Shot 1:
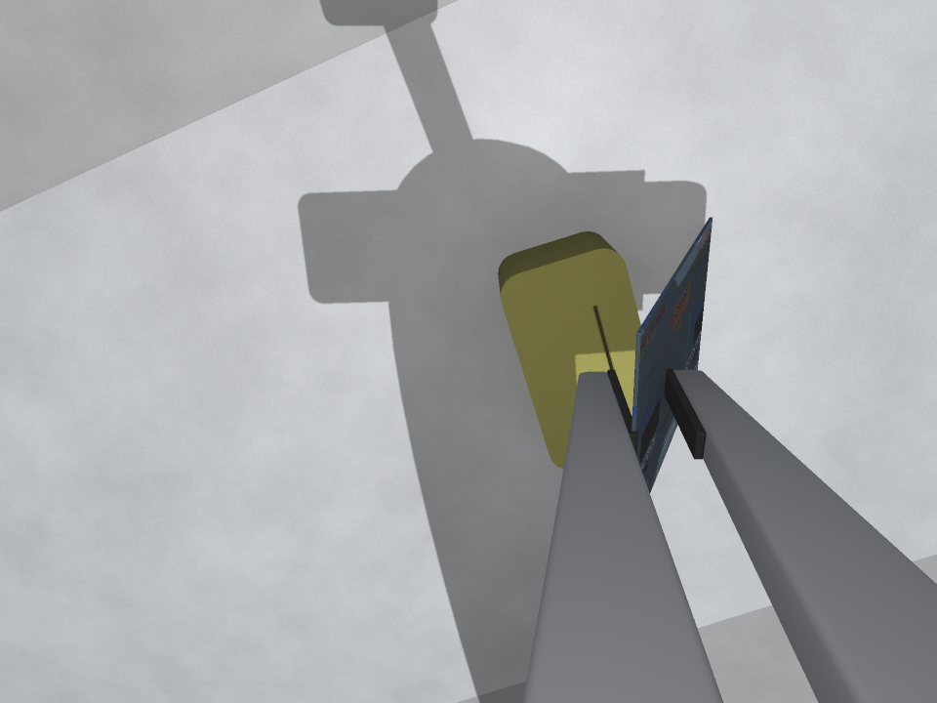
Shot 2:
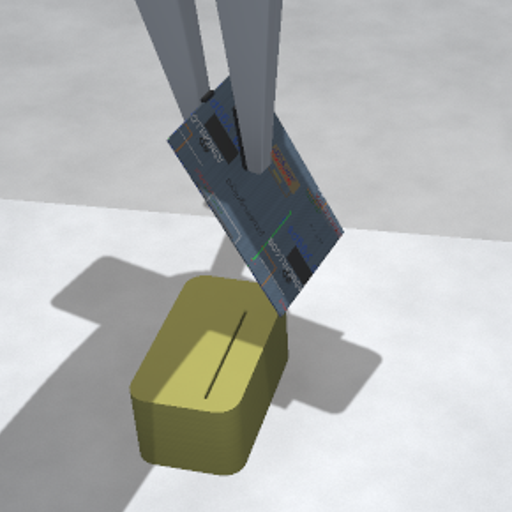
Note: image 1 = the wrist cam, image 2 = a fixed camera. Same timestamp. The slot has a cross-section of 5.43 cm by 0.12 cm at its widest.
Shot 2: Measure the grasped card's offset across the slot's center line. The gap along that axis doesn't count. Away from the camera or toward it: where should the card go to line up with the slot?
Toward it
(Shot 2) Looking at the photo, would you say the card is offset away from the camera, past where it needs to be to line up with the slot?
Yes
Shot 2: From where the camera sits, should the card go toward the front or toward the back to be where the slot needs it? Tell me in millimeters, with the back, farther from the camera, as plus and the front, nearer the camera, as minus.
-16 mm
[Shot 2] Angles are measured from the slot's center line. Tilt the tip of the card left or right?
Left
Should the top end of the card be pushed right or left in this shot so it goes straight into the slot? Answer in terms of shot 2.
Right.
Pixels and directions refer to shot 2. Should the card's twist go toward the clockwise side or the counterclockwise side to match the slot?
counterclockwise
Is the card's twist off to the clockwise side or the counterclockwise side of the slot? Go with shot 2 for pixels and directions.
clockwise
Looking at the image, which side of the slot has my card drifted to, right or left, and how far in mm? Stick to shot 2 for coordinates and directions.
Right, 37 mm
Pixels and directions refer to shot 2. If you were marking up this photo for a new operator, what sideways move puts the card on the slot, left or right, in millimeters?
Left, 37 mm
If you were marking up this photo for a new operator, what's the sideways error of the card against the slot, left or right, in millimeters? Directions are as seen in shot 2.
Right, 37 mm
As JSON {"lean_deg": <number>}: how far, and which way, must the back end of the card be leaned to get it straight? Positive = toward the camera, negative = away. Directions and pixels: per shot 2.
{"lean_deg": 9.5}
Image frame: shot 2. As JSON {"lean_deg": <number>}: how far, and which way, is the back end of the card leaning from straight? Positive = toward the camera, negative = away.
{"lean_deg": -9.5}
